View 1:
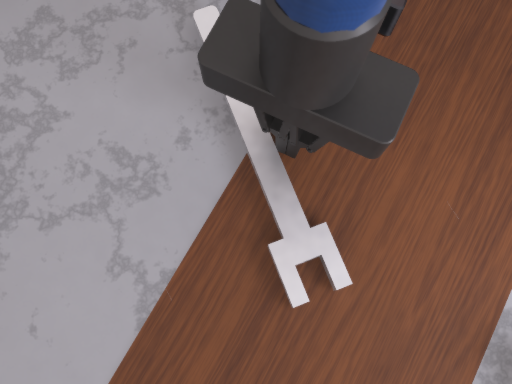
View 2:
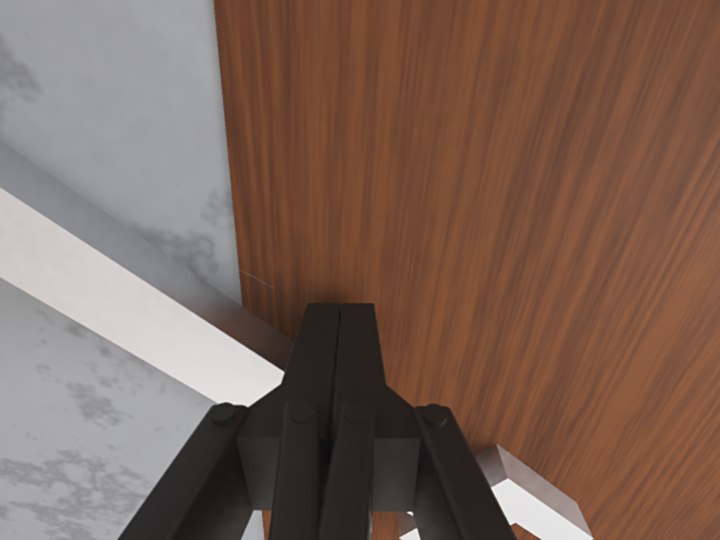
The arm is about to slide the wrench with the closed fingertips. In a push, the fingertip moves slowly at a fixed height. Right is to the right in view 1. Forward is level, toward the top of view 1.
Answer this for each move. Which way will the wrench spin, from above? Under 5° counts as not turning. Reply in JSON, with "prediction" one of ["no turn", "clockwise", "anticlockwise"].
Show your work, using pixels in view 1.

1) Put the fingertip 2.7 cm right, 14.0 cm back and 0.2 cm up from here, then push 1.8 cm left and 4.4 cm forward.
Center of mass: [263, 156]
Path: [326, 302] to [303, 249]
The line of the push goes through the center of mass.
That leaves almost no lever to turn it.
Answer: {"prediction": "no turn"}
